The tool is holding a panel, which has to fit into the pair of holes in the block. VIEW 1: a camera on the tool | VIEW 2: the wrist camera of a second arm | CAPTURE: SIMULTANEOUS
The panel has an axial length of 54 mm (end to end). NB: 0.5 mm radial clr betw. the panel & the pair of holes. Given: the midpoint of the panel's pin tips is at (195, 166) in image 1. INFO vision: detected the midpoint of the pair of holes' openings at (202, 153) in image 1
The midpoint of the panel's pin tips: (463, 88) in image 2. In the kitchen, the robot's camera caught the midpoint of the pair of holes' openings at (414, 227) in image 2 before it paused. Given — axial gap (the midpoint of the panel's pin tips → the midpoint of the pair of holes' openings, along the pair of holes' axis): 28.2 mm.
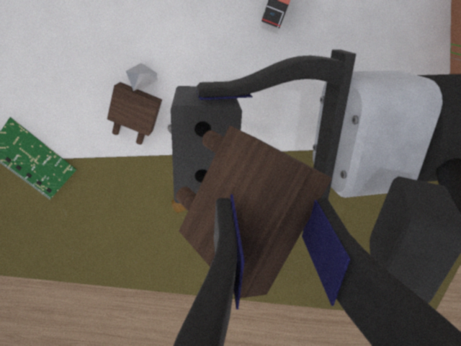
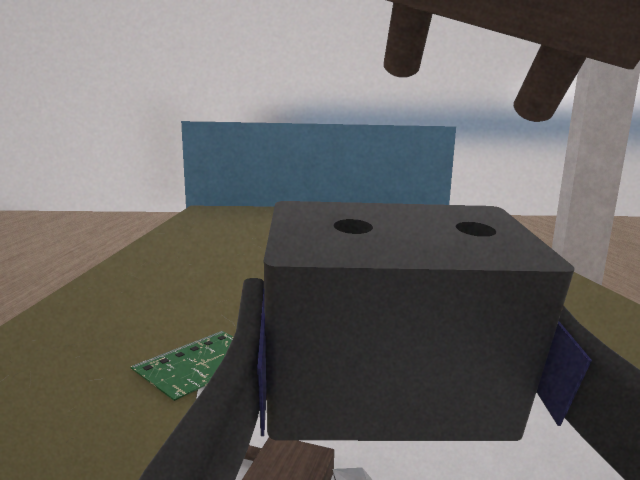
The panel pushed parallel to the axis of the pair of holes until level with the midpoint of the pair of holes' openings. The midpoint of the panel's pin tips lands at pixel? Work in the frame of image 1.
(196, 141)
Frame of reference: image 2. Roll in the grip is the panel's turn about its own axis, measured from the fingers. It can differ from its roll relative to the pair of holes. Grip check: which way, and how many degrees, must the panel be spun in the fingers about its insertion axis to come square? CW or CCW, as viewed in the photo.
CCW 29°
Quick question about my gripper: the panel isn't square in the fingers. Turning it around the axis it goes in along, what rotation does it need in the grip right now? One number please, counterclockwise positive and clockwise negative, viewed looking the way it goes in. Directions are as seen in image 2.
29°
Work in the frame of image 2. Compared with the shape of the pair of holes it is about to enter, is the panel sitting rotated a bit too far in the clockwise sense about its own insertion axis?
Yes
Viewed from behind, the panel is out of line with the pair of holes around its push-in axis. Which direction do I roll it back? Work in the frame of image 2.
Counterclockwise
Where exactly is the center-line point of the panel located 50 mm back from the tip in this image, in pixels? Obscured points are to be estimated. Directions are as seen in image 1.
(277, 230)
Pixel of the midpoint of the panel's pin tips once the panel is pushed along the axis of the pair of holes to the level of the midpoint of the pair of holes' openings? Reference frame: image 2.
(442, 222)
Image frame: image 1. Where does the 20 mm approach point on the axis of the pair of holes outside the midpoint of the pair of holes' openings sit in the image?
(203, 171)
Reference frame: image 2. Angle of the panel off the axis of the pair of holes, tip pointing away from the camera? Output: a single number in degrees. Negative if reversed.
+31
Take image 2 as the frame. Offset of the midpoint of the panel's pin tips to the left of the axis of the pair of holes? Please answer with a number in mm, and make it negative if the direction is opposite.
-5.6
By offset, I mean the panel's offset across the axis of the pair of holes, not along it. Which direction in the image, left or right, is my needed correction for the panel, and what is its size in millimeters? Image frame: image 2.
Left, 5.6 mm
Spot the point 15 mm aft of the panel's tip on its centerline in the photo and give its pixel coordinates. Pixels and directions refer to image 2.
(490, 12)
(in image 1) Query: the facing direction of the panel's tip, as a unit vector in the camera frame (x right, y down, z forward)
[-0.60, -0.42, 0.68]
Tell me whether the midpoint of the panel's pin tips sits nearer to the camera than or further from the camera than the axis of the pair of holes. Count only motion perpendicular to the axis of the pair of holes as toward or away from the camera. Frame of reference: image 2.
further
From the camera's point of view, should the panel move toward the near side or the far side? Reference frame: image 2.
Toward the near side.
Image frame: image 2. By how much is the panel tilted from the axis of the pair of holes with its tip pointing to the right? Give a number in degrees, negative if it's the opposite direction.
-8
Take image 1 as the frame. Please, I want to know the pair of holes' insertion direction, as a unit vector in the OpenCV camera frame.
[-0.09, -0.48, 0.87]
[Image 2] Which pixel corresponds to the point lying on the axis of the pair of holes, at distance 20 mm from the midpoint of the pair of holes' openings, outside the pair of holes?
(427, 133)
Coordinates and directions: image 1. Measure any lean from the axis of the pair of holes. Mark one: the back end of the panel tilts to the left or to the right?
right
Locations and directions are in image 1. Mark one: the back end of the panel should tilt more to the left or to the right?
left
